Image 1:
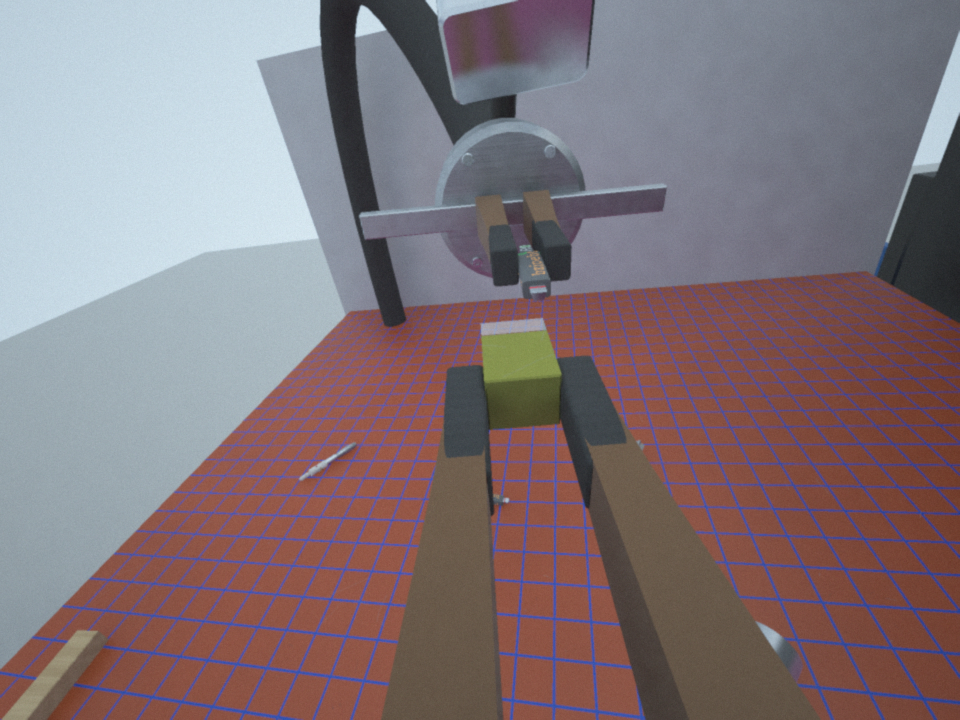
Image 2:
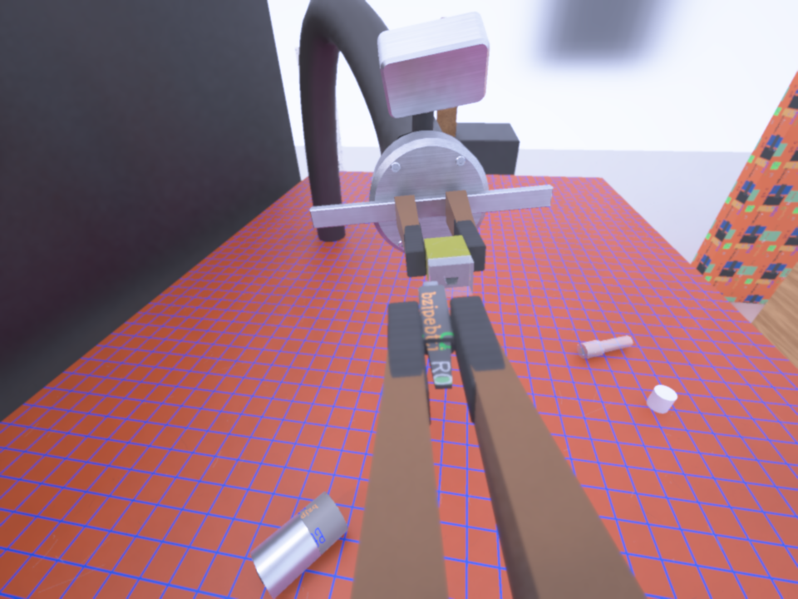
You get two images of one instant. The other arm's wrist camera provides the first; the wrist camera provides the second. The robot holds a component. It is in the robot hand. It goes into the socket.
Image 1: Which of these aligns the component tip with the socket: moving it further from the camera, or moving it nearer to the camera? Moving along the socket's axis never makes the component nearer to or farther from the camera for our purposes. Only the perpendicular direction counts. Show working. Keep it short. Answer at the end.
Image 1: tip at [538, 296], socket at [512, 343]
Image 2: tip at [430, 284], socket at [451, 281]
Let g be the gap along the axis, d the offset away from image 1's camera, and s the offset to the right in image 1
s ≈ 9.6 mm
In image 1 it looks 11.2 mm out along the axis: 0.52 g - 0.85 d + 0.07 s = 11.2
In image 2 it looks -0.8 mm out along the axis: 0.53 g + 0.77 d - 0.36 s = -0.8
Solving: g = 12.2 mm, d = -4.9 mm
=> further
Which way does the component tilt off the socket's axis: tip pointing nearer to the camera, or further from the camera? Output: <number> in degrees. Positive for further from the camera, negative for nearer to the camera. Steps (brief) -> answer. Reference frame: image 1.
Tip at [538, 296]
30 mm back along its center line: [527, 258]
If it were straight, that would be at [525, 258]
The difference has a component of 1.2 px further from the camera
At about 2.9 px/mm, that's 1.2 / 2.9 = 0.4 mm
Its back end leans asin(0.4 / 30) = 1° that way, so its tip points nearer to the camera
=> -1
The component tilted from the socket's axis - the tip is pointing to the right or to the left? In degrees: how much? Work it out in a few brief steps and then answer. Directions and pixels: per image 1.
Tip at [538, 296]
30 mm back along its center line: [527, 258]
If it were straight, that would be at [525, 258]
The difference has a component of 2.3 px to the right
At about 3.08 px/mm, that's 2.3 / 3.08 = 0.7 mm
Its back end leans asin(0.7 / 30) = 1° that way, so its tip points to the left
=> left, 1°
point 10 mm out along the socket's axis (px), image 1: [509, 324]
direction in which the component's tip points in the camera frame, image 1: [0.00, 0.54, -0.84]
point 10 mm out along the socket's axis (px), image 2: [456, 296]
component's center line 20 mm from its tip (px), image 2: [435, 324]
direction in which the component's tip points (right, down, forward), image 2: [0.01, -0.56, 0.83]
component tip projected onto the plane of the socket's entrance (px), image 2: [427, 266]
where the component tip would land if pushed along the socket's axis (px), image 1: [546, 317]
